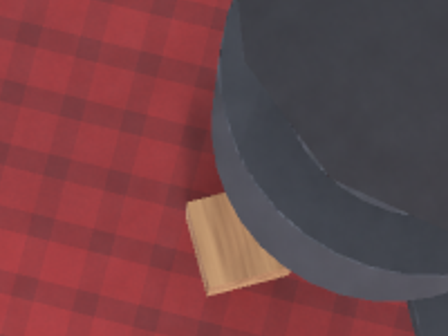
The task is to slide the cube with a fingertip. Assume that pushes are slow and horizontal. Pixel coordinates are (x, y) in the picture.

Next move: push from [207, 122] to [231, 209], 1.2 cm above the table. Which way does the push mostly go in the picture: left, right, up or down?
down

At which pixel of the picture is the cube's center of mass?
[238, 239]

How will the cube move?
It slides along with almost no turn.
